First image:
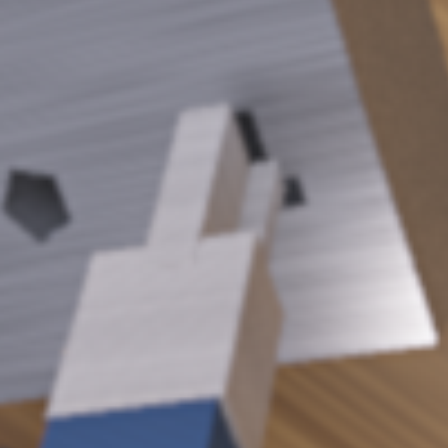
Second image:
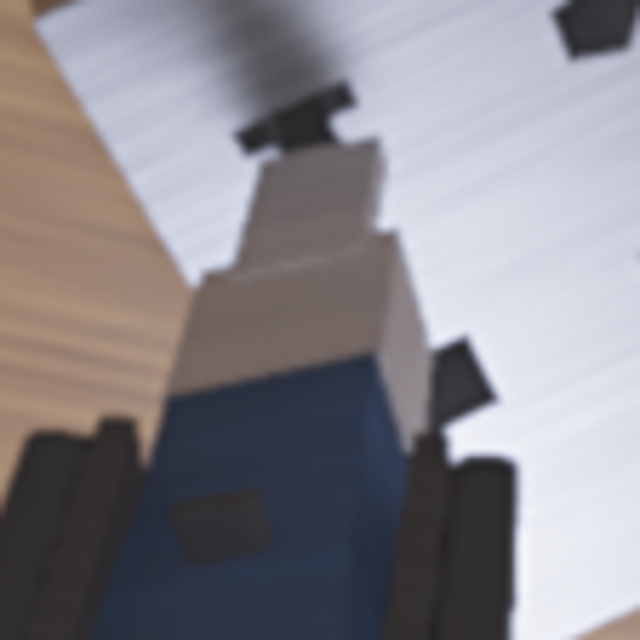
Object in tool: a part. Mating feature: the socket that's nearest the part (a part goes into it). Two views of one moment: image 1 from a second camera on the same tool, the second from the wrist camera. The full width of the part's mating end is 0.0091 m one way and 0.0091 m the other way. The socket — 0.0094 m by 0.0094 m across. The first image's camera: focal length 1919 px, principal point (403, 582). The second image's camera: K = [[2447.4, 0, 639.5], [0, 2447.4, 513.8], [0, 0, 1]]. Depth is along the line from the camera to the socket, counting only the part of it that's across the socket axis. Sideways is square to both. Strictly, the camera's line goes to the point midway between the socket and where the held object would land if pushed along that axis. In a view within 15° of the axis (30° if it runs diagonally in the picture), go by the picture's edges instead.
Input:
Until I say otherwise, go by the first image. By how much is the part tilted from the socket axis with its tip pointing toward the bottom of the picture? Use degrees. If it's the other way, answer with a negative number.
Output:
-21

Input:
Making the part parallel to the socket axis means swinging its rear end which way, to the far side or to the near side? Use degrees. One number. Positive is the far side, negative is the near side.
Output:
2

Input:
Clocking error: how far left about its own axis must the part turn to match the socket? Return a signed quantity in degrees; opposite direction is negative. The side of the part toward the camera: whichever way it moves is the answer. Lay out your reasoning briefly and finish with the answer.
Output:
Across its tip, its midline runs from (174, 156) to (268, 142)
Matched to the socket, that would run from (177, 162) to (266, 136)
So it's rolled about 8° right
So: 8
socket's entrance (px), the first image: (246, 163)
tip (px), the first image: (221, 149)
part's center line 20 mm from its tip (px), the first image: (187, 295)
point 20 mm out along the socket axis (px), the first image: (145, 249)
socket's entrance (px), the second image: (313, 153)
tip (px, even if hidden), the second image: (337, 201)
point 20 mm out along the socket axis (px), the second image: (378, 313)
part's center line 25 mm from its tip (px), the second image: (309, 345)
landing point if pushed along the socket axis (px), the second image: (327, 177)
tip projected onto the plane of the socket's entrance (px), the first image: (236, 137)
